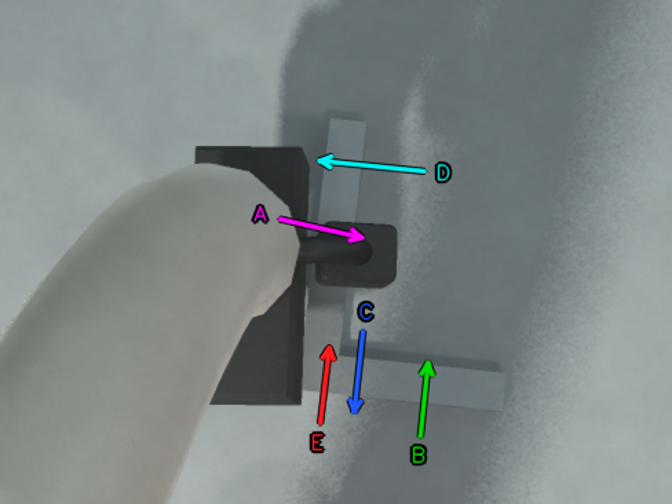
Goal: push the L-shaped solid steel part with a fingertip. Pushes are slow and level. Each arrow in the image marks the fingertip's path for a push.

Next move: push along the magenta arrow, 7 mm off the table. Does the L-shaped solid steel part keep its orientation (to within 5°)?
No.
